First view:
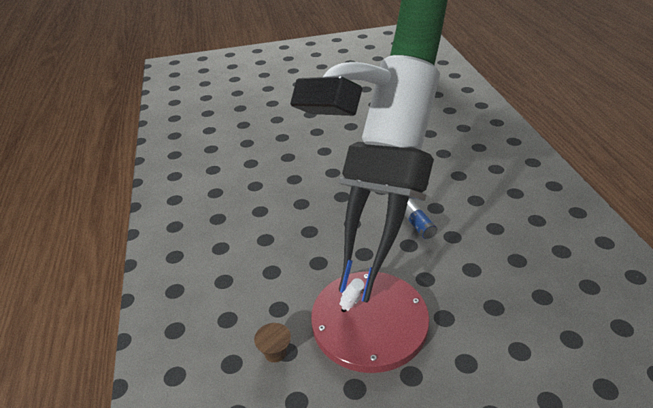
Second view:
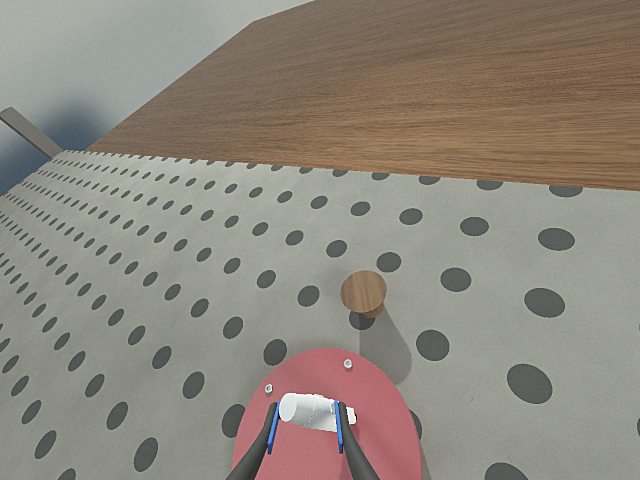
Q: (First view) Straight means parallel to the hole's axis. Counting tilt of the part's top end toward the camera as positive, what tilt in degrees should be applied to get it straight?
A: -15°
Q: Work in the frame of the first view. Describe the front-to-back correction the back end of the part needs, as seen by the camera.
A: Leaning away from the camera
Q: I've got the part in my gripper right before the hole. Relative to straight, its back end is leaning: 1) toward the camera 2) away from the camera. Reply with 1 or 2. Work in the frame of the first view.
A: 1
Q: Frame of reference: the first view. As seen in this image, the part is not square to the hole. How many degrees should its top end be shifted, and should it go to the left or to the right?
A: 15 degrees, to the left
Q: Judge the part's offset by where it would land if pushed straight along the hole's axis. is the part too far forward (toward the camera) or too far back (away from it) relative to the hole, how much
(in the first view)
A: too far back, 1 mm
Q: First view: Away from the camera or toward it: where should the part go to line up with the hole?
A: Toward it
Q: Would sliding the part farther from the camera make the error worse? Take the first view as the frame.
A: Yes
